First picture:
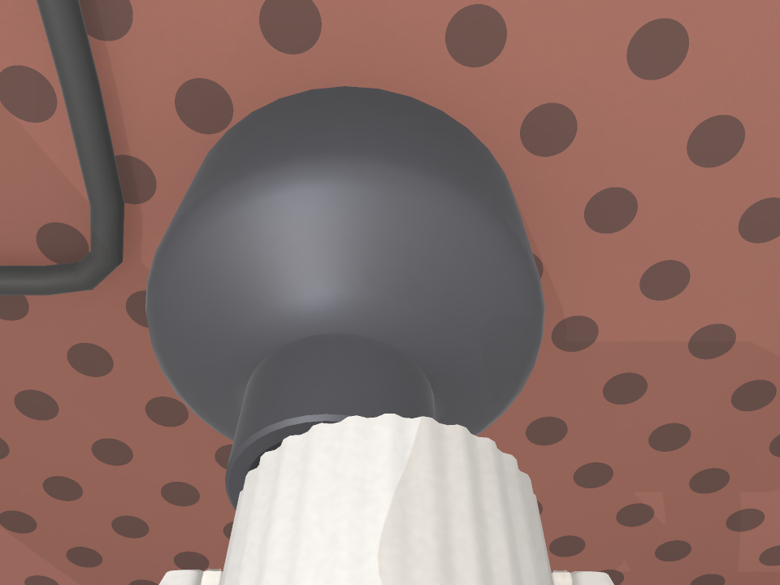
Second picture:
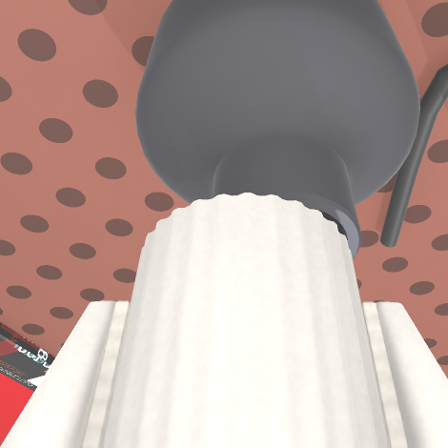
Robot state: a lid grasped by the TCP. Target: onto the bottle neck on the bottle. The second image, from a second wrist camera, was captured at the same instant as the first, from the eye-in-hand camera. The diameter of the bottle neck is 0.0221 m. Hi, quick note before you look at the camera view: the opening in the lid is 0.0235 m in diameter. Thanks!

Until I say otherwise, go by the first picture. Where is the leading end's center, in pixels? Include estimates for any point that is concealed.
(387, 516)
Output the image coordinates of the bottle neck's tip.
(332, 493)
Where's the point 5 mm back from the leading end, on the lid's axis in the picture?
(387, 563)
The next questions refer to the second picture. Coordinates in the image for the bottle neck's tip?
(284, 246)
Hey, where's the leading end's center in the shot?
(246, 265)
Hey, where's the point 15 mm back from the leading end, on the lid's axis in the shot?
(245, 376)
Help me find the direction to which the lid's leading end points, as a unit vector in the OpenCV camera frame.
[0.00, -0.60, 0.80]
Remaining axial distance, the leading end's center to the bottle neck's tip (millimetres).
3 mm
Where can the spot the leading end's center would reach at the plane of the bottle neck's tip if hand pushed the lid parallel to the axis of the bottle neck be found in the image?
(246, 247)
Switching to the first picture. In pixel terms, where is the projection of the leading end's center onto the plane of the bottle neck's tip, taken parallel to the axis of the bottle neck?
(387, 492)
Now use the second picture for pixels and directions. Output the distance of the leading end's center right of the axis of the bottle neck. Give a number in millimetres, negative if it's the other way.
-6
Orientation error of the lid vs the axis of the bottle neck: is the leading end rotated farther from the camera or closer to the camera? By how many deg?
1° farther
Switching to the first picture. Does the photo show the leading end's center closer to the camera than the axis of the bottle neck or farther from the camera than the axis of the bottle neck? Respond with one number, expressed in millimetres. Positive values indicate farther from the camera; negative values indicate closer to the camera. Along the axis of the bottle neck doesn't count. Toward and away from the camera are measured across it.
-1
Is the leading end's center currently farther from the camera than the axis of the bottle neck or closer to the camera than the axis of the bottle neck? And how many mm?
1 mm closer
